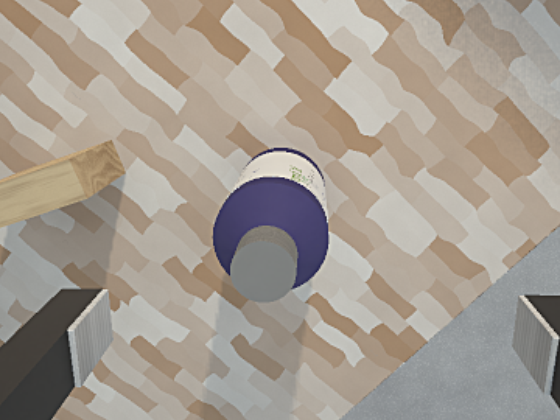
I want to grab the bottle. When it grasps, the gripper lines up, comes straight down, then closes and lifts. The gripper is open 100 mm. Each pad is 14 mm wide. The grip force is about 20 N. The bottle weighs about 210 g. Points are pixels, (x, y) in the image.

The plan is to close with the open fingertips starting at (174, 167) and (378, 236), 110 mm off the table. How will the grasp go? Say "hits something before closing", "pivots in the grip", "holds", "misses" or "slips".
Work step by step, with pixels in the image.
Way in: clear.
The fingers overlap it by 7 mm from their tips.
They meet a corner or a slope.
That's too steep for friction to hold.
Answer: slips
